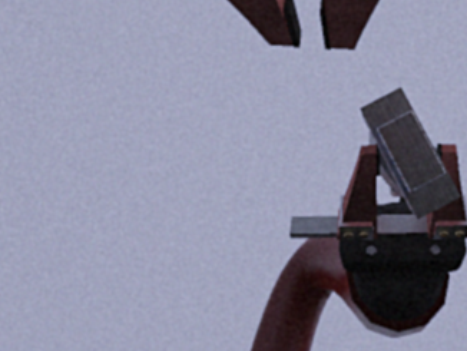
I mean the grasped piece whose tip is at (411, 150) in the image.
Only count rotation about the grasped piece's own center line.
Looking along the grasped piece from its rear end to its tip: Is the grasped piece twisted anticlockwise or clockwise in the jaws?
Clockwise
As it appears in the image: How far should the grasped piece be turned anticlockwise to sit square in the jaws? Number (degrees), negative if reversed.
-26.6
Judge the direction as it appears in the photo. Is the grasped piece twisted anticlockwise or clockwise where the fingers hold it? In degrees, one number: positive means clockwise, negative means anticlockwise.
-26.6
